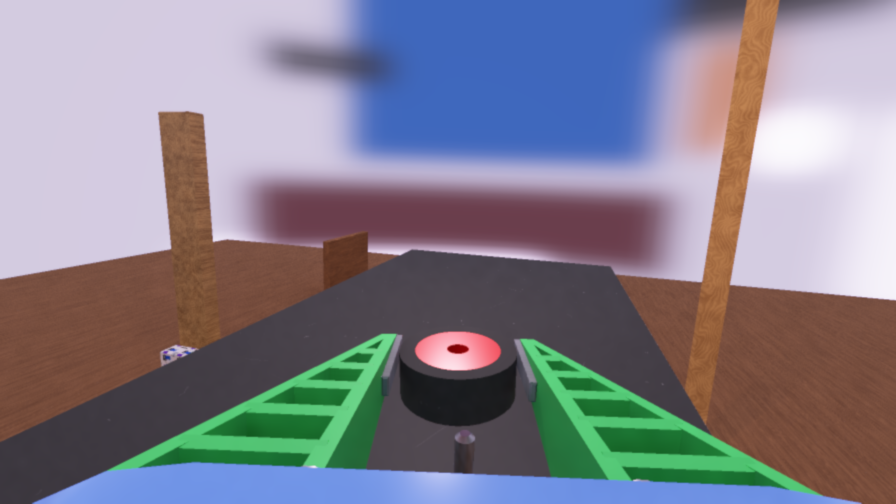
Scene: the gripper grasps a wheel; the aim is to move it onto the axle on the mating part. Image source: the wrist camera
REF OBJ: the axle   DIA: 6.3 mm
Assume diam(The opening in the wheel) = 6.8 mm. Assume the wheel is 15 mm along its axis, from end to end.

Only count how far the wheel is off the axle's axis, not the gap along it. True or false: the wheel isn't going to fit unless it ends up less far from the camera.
True

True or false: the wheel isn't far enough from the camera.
False

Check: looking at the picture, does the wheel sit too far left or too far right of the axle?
Too far left

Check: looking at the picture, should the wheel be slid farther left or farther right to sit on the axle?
Farther right

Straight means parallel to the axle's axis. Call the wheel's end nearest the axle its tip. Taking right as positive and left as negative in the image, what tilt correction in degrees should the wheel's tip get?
-2°

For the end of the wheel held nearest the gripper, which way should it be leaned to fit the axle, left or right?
right

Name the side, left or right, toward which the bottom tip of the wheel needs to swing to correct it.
left
